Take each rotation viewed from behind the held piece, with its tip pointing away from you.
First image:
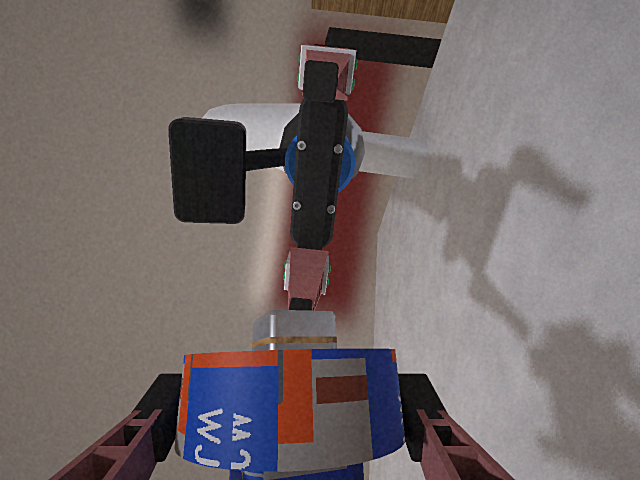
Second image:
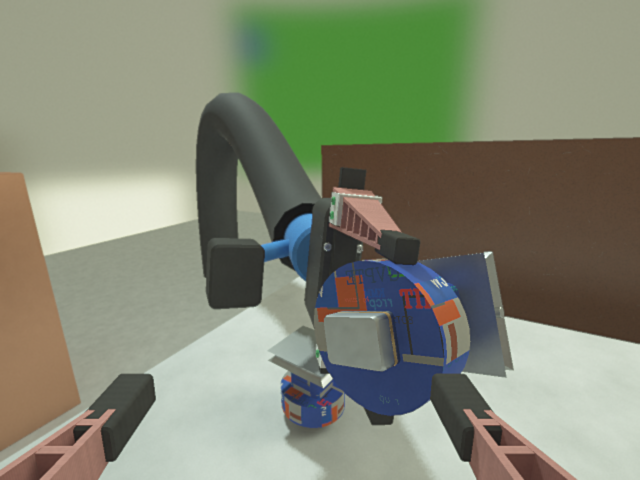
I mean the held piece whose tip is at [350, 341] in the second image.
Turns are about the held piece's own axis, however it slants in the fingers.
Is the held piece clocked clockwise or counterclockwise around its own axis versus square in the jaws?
Clockwise
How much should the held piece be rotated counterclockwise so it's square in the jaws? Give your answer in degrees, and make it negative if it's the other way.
20
